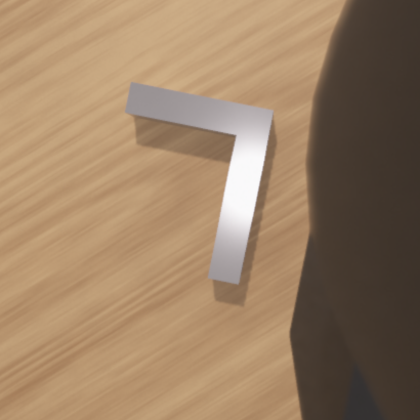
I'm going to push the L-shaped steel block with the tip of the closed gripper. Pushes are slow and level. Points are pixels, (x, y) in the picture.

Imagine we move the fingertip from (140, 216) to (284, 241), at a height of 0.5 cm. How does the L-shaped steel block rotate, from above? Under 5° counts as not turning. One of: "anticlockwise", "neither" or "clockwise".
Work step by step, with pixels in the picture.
In the picture, it goes mostly right.
The center of mass is at (220, 161).
The push's line passes below the center of mass.
Pushing right, below the center of mass, turns it counterclockwise.
Answer: anticlockwise
